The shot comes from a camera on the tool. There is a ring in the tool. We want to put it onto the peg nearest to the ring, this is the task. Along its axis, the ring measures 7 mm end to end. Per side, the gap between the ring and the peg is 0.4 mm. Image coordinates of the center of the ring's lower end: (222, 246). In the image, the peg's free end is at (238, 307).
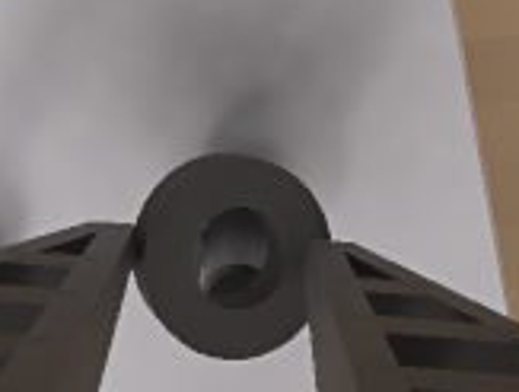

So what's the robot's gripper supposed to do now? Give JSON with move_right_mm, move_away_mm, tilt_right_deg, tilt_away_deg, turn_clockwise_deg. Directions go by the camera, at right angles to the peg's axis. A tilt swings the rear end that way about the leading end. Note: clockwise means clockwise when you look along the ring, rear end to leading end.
{"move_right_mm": 2.2, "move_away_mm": 9.0, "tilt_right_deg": -17, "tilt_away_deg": 8, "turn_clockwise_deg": 0}
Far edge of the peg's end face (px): (236, 341)
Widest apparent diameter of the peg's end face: 70 px
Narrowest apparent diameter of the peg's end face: 69 px
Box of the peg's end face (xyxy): [203, 272, 273, 341]
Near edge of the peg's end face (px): (239, 272)
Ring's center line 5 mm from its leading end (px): (234, 254)
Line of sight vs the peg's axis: 20.5°
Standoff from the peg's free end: 0.0056 m
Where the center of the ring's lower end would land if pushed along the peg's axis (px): (223, 232)
